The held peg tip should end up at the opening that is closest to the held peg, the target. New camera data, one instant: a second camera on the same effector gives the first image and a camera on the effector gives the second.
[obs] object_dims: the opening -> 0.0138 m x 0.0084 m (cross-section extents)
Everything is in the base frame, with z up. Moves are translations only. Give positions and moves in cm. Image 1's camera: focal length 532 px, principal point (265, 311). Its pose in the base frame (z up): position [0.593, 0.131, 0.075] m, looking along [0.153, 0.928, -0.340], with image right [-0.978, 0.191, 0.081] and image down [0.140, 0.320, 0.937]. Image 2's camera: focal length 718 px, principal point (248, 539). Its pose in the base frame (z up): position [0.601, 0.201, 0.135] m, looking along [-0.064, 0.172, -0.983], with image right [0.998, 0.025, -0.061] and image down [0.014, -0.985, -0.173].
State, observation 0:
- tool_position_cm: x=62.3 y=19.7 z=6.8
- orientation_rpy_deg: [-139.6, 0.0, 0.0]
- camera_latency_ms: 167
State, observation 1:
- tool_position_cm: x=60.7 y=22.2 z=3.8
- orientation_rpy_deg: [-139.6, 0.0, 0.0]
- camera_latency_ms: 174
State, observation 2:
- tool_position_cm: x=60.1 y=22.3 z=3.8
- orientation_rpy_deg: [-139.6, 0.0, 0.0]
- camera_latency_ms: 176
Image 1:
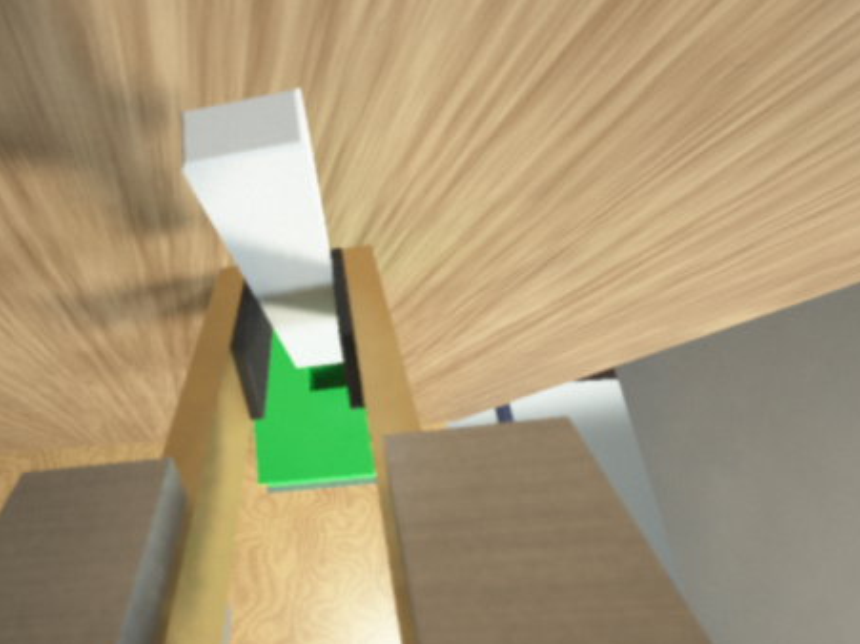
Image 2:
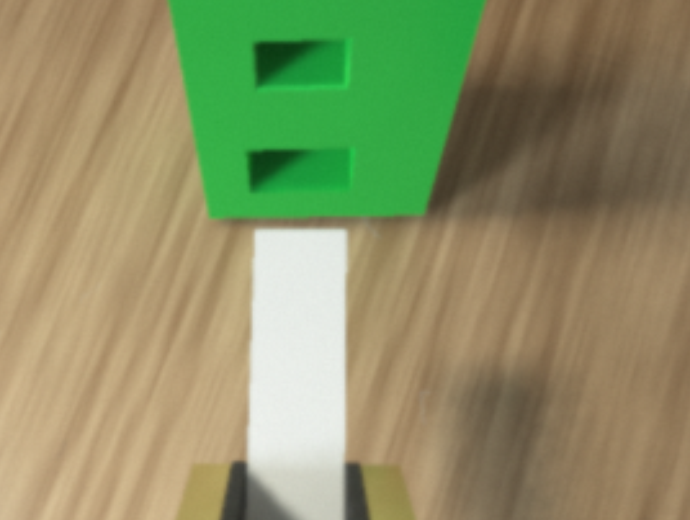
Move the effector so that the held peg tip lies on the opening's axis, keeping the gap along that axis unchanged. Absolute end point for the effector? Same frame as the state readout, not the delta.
x=60.1 y=22.3 z=3.8

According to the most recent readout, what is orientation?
[-139.6, 0.0, 0.0]

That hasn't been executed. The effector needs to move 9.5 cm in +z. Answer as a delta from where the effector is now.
x=0.0 y=0.0 z=9.5
